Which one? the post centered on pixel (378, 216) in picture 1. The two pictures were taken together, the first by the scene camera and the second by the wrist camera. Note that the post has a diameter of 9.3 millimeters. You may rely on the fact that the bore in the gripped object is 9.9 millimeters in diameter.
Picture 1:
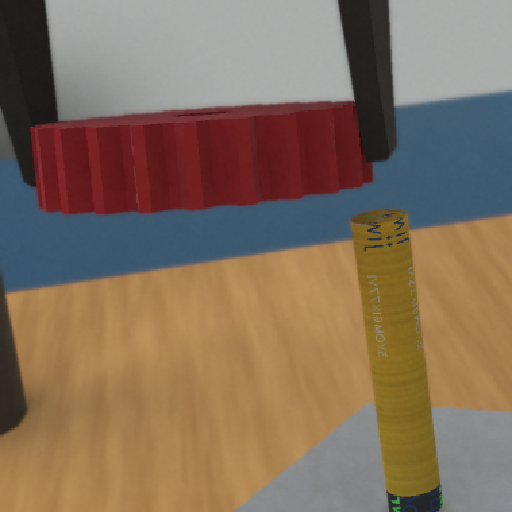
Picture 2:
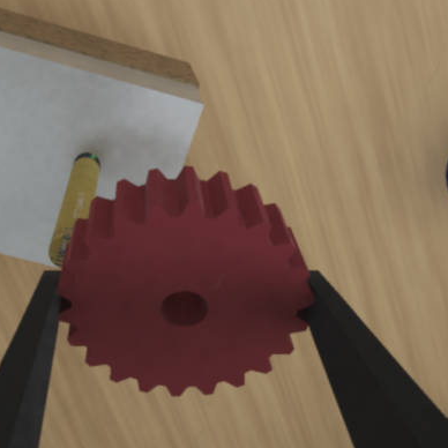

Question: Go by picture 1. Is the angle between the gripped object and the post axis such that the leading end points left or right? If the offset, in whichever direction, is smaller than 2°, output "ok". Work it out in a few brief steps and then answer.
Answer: Leading end at [210, 192]
10 mm back along its center line: [204, 131]
If it were straight, that would be at [200, 133]
The difference has a component of 3.4 px right
At about 6.28 px/mm, that's 3.4 / 6.28 = 0.5 mm
Its tail end leans asin(0.5 / 10) = 3° that way, so its leading end points left
Answer: left
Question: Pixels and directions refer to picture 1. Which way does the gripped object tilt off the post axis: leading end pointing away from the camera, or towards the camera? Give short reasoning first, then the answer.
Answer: Leading end at [210, 192]
10 mm back along its center line: [204, 131]
If it were straight, that would be at [200, 133]
The difference has a component of 1.4 px away from the camera
At about 1.11 px/mm, that's 1.4 / 1.11 = 1.3 mm
Its tail end leans asin(1.3 / 10) = 7° that way, so its leading end points towards the camera
Answer: towards
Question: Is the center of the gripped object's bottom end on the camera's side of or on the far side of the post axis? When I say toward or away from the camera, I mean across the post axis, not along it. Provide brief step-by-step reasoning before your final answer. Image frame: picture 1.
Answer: Picture 1: leading end at [210, 192], post at [378, 216]
Picture 2: leading end at [180, 264], post at [67, 253]
Let g be the gap along the axis, d the offset away from picture 1's camera, and s the offset to the right in picture 1
s ≈ -26.4 mm
In picture 1 it looks 7.4 mm out along the axis: 0.97 g + 0.24 d + 0.01 s = 7.4
In picture 2 it looks -2.4 mm out along the axis: 0.56 g + 0.72 d + 0.4 s = -2.4
Solving: g = 6.3 mm, d = 6.4 mm
Answer: far side
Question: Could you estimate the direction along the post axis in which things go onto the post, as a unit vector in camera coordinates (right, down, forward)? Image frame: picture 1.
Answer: [0.10, 0.96, 0.25]
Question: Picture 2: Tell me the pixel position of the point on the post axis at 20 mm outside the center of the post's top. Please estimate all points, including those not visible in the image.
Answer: [54, 309]
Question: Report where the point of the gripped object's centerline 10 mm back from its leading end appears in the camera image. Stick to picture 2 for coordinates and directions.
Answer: [183, 298]
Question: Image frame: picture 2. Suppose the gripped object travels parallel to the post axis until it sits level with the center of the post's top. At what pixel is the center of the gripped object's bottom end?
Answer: [177, 248]
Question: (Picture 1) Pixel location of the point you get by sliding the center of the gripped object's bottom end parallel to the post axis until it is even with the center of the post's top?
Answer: [216, 229]
